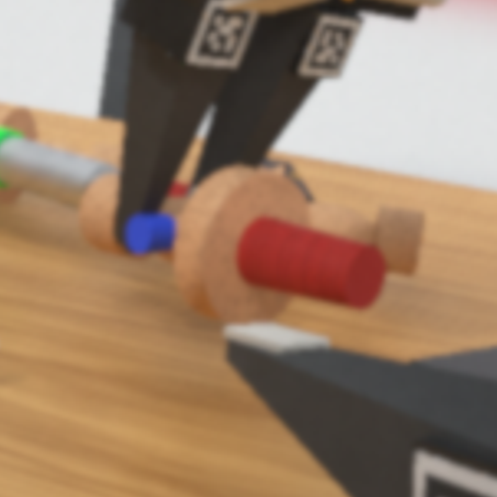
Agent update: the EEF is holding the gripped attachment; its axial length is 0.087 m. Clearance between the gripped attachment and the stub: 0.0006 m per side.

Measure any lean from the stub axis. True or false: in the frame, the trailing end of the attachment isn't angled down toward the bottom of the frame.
True
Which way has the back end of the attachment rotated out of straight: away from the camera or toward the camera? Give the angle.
Toward the camera, 6°
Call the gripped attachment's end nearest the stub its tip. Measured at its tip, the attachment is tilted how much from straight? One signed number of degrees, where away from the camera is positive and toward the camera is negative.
+6°
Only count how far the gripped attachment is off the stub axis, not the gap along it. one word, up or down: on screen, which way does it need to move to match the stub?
up
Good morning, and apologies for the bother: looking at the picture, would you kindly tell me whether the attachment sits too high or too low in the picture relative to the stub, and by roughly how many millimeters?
Too low, by 5.2 mm
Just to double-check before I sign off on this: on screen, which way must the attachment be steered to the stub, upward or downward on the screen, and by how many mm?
Upward, 5.2 mm
